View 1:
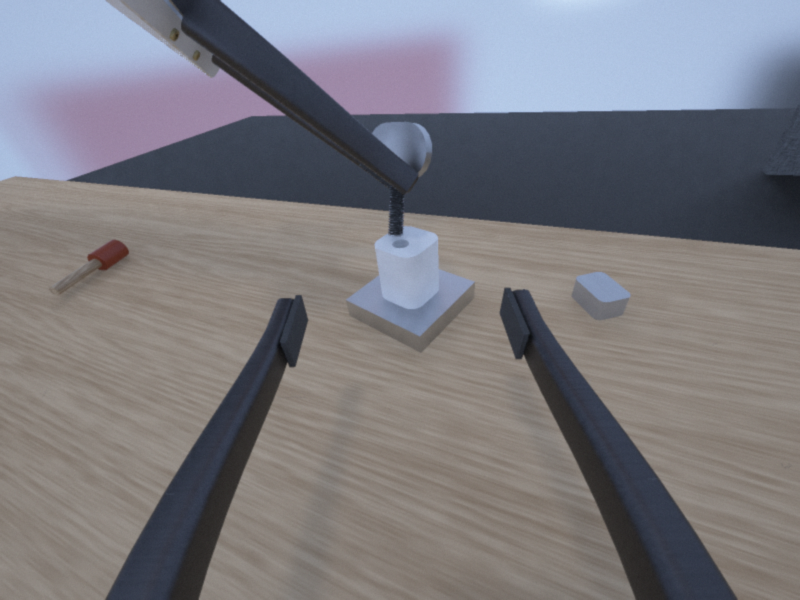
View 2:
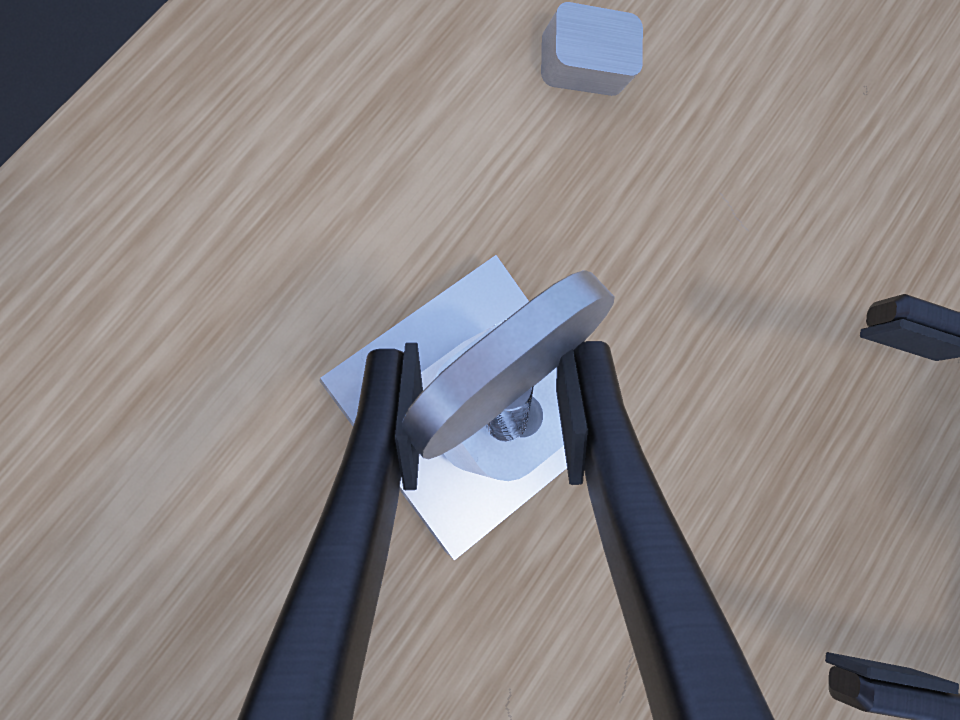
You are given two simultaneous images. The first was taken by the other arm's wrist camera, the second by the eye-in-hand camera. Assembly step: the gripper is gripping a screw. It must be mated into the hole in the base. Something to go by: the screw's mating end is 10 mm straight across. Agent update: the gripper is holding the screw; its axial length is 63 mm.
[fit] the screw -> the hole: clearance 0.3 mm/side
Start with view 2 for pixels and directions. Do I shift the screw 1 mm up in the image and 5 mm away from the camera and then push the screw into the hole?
No. Swing the screw's tail end 12° down in the image and 14° away from the camera, pivoting on its leading end. Then make that move, and slide it straight in.
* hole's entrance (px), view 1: (400, 243)
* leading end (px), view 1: (395, 235)
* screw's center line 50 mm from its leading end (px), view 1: (398, 148)
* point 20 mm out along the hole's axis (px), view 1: (397, 213)
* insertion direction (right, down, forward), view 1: [0.09, 0.78, 0.62]
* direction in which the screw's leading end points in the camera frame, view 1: [-0.04, 0.93, 0.37]
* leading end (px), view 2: (505, 421)
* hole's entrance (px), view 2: (522, 415)
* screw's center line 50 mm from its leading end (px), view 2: (509, 362)
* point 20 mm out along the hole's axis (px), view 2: (549, 414)
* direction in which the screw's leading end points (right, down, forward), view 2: [0.02, 0.29, 0.96]
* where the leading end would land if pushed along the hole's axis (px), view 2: (501, 421)
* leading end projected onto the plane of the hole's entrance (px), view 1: (396, 240)

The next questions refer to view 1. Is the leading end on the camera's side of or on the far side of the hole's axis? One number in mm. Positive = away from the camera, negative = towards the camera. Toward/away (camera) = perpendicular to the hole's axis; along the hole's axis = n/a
5

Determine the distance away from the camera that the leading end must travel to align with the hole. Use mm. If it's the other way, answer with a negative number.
-5
